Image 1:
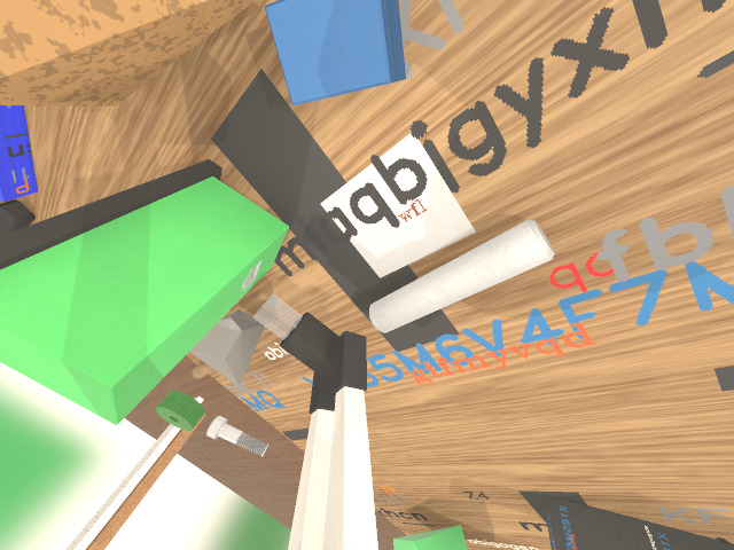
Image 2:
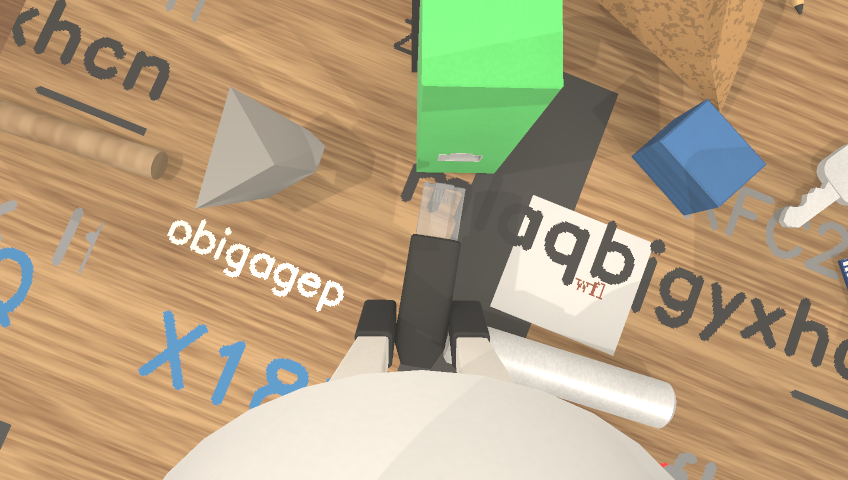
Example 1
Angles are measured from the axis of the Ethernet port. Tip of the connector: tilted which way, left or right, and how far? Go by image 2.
8° to the right
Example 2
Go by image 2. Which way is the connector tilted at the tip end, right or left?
Right
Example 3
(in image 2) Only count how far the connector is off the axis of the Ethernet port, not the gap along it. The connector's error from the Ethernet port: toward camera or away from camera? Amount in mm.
Toward camera, 6.0 mm.
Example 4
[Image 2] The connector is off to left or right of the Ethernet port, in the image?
Left
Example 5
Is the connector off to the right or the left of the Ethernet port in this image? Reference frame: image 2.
The left
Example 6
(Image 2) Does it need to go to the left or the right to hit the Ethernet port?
right
